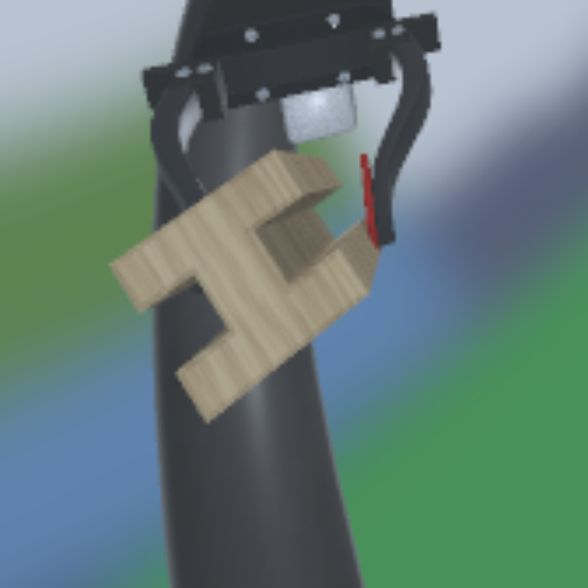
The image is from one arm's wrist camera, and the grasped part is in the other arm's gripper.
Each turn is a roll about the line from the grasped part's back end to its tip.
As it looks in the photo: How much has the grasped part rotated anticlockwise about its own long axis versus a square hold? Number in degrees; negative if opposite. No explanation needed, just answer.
24
